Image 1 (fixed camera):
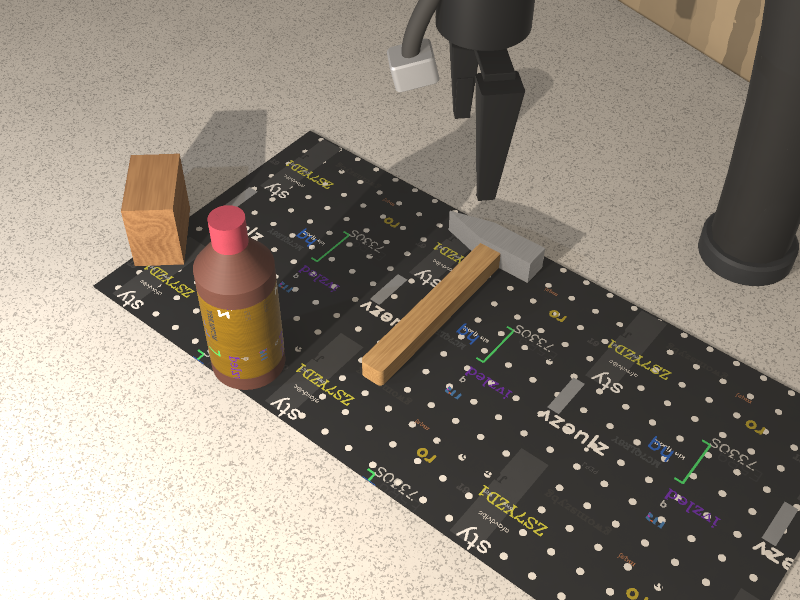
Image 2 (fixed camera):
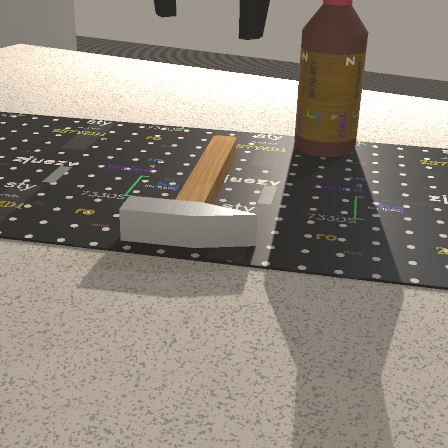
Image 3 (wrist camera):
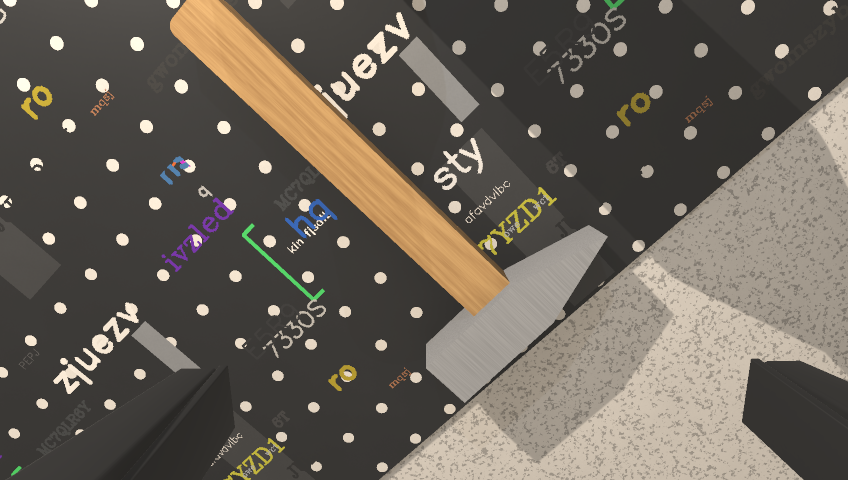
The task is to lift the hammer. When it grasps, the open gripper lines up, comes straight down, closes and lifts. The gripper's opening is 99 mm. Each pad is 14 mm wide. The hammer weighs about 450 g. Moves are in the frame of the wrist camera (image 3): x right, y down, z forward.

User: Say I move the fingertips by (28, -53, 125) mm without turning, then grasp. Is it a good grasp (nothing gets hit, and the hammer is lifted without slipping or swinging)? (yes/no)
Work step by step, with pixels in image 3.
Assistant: Open fingertips: (404, 188) and (625, 185)
Their height above the table: 14 mm
Way in: a finger hits the hammer at (402, 178).
Answer: no

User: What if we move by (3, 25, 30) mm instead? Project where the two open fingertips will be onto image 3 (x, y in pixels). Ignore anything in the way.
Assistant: (288, 458) and (679, 454)

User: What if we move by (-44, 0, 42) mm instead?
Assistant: (134, 348) and (489, 344)

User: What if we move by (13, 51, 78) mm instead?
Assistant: (354, 471) and (636, 468)

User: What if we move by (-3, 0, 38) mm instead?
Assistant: (275, 352) and (642, 347)

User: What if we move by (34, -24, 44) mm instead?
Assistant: (411, 261) and (763, 256)
